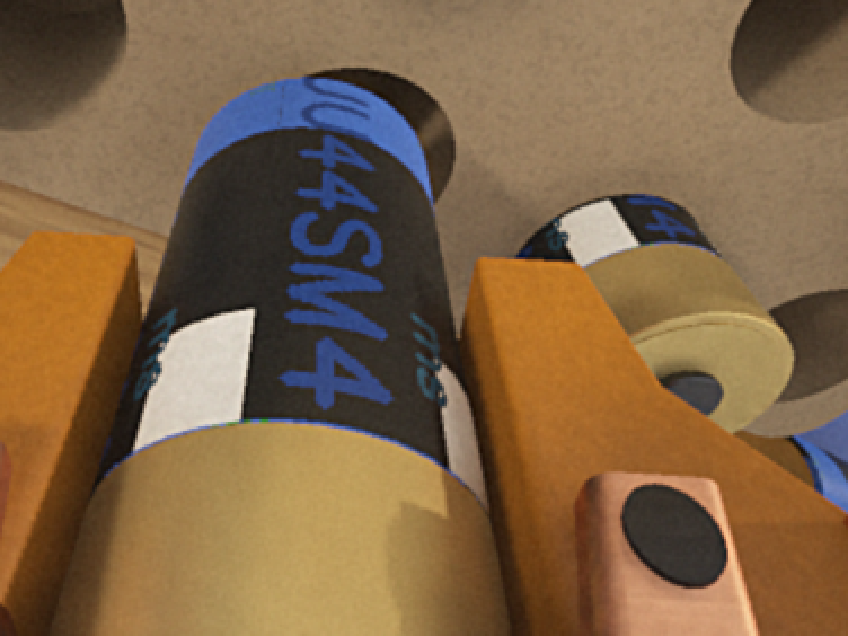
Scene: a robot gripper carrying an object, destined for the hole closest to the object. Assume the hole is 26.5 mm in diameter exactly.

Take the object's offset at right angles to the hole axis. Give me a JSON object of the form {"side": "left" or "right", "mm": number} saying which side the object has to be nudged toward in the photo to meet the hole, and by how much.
{"side": "right", "mm": 4.3}

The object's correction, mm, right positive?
4.3 mm

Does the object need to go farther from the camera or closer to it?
Farther from the camera, by 1.9 mm.

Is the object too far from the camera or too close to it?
Too close to the camera, by 1.9 mm.

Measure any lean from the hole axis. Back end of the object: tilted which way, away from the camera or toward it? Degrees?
Toward the camera, 3°

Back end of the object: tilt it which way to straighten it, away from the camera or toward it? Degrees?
Away from the camera, 3°

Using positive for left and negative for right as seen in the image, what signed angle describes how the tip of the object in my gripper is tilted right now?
-6°
